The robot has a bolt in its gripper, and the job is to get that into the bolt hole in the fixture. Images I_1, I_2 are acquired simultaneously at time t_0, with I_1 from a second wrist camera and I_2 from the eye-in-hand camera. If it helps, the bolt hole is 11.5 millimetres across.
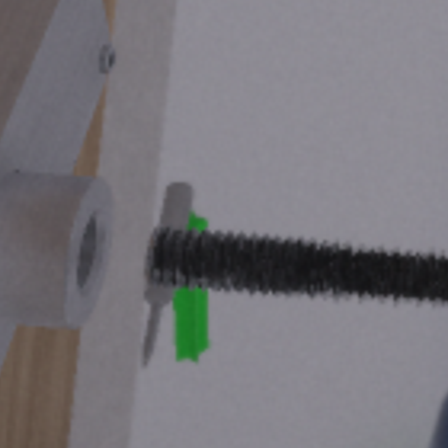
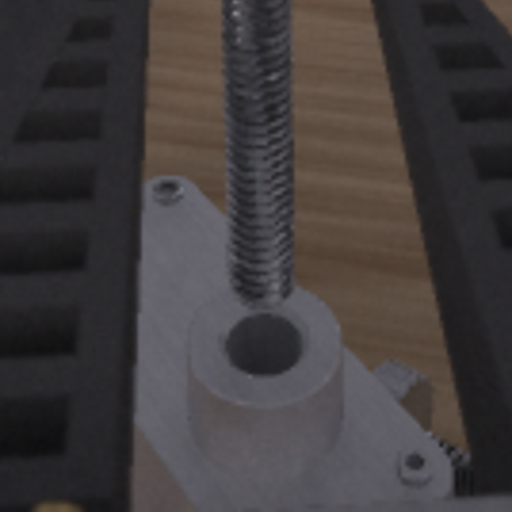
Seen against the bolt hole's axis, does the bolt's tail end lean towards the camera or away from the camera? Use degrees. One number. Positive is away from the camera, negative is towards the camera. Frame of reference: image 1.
0
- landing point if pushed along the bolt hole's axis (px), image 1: (92, 250)
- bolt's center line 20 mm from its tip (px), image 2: (259, 167)
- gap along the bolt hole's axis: 9 mm
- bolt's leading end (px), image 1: (152, 255)
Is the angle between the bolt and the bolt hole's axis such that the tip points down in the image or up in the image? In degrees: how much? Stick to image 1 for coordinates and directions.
0 degrees
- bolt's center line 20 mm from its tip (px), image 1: (280, 265)
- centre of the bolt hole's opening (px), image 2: (264, 338)
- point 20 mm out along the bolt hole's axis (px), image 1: (221, 262)
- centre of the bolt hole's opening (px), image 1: (91, 252)
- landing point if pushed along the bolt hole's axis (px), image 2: (262, 337)
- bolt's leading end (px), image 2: (261, 284)
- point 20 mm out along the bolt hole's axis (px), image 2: (262, 223)
